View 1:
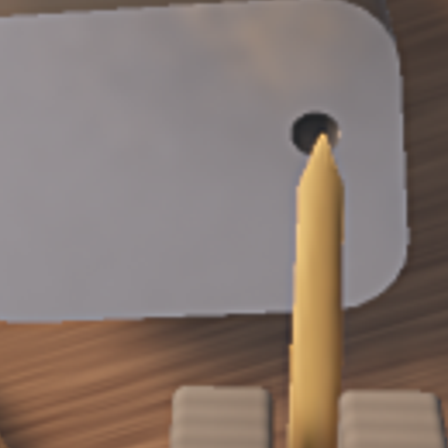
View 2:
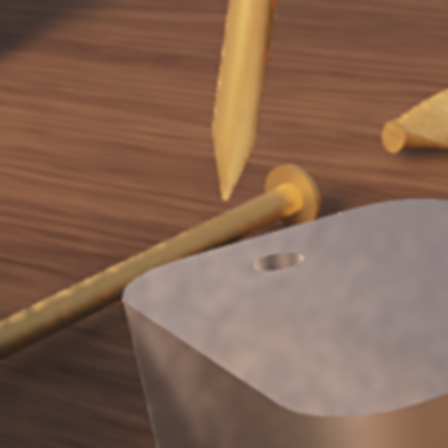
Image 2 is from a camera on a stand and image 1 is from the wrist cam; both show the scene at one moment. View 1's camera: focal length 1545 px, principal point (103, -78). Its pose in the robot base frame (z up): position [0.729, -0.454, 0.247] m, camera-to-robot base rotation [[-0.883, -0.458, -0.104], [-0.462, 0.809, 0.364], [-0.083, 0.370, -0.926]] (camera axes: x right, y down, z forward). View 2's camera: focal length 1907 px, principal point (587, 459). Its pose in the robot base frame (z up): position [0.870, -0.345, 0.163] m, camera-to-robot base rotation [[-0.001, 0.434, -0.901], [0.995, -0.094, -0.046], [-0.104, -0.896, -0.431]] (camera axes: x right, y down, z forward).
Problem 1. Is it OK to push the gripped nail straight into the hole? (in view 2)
Not yet. Tilt the gripped nail's tail end 18.2° to the left, pivoting on its leading end. Shift the gripped nail 4.0 mm to the right and 0.9 mm further from the camera. Then slide it straight in.
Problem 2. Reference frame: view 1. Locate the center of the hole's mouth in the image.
(315, 134)
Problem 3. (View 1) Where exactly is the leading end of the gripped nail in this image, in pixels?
(323, 137)
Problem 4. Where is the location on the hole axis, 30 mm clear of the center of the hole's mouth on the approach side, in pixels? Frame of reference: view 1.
(330, 298)
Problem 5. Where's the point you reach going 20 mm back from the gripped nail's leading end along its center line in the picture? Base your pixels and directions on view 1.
(318, 296)
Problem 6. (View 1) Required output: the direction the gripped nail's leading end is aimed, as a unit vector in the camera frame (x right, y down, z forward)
[0.13, -0.64, 0.76]
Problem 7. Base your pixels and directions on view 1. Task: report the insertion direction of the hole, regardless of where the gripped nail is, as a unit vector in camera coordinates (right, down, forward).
[0.08, -0.37, 0.93]
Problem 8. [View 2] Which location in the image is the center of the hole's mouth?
(277, 261)
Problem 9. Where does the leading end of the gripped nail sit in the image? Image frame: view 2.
(225, 198)
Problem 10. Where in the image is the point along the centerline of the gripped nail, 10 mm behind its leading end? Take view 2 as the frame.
(238, 102)
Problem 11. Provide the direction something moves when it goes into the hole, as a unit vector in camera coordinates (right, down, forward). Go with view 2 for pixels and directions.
[0.10, 0.90, 0.43]
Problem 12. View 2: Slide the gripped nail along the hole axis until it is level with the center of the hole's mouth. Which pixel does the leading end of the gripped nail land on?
(239, 270)
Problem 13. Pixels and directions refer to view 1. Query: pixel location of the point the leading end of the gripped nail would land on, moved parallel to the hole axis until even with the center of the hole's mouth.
(319, 100)
